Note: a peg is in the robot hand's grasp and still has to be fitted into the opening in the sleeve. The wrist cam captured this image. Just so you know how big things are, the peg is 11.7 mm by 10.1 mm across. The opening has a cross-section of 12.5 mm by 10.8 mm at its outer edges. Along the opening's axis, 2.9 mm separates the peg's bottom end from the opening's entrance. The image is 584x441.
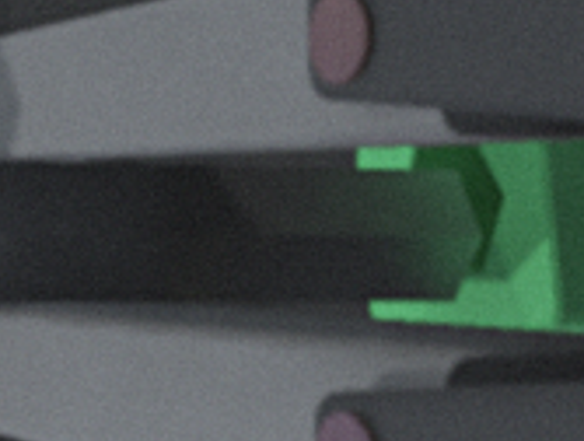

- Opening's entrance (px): (448, 205)
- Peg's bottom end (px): (430, 236)
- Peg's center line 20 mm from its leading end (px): (201, 233)
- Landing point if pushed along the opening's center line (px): (461, 235)
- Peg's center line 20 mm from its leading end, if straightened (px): (201, 241)
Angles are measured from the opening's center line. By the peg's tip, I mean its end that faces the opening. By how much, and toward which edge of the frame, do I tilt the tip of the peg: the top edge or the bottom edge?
1.8° toward the top edge
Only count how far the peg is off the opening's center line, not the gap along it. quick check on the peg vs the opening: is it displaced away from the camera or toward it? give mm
toward the camera, 1.5 mm
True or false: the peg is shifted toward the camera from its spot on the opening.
True
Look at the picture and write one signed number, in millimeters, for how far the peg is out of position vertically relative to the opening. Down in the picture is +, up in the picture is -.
+2.3 mm
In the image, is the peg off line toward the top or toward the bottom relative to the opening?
Toward the bottom
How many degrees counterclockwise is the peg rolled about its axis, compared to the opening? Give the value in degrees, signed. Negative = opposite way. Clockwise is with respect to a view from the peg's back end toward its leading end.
-6.3
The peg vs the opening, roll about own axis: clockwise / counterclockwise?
Clockwise
